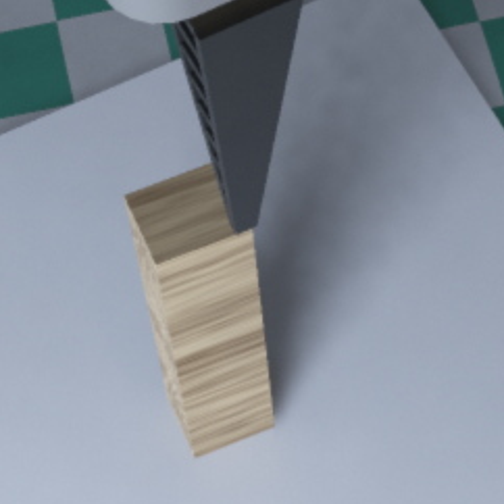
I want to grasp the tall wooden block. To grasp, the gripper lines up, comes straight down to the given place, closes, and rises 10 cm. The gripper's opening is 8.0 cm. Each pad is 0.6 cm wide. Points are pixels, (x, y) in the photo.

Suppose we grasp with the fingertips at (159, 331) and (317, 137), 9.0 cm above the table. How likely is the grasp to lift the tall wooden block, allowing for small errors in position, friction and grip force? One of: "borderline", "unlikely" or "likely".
borderline
